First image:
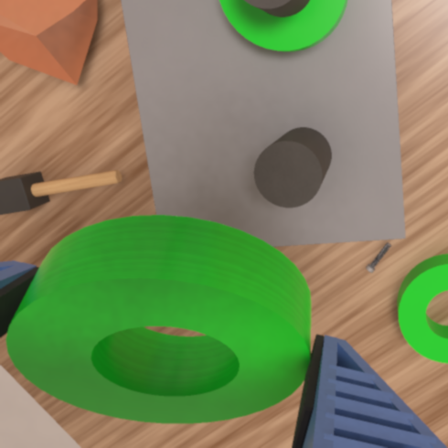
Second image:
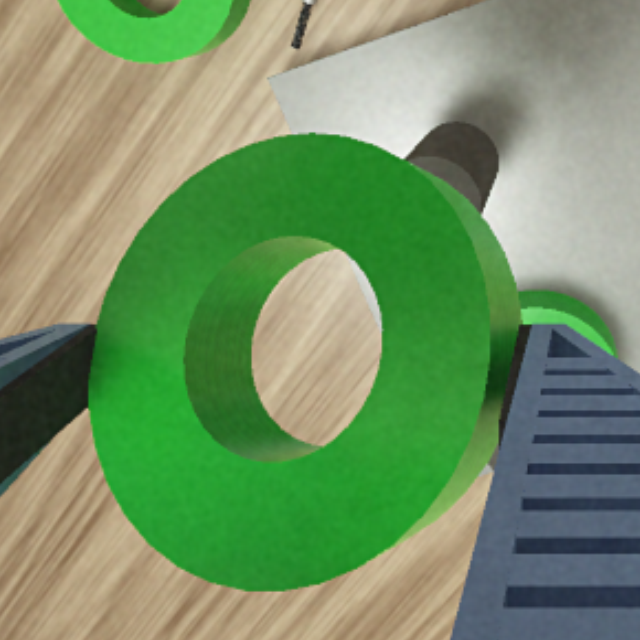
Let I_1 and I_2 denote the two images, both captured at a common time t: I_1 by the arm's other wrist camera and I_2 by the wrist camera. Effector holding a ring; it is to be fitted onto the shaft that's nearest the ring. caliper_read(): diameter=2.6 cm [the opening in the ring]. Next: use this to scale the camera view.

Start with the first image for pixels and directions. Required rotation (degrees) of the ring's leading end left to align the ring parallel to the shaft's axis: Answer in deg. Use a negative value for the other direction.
-4.7
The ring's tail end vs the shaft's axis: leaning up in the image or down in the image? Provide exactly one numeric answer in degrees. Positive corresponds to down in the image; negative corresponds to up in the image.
29.7
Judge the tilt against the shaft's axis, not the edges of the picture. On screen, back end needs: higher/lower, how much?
Higher, 29.7°
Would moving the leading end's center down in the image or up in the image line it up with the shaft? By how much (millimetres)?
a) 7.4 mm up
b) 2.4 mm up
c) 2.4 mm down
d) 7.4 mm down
a
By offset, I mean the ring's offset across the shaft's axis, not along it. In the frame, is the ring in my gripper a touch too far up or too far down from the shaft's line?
down
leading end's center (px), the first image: (182,302)
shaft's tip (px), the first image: (288,174)
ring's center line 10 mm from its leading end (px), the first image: (171,347)
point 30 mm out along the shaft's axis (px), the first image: (271,195)
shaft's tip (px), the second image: (430,205)
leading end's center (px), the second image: (337,344)
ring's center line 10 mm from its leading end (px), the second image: (296,344)
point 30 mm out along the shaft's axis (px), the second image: (404,249)
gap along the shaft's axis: 88.6 mm
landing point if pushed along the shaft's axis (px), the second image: (448,171)
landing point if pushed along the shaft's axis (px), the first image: (270,194)
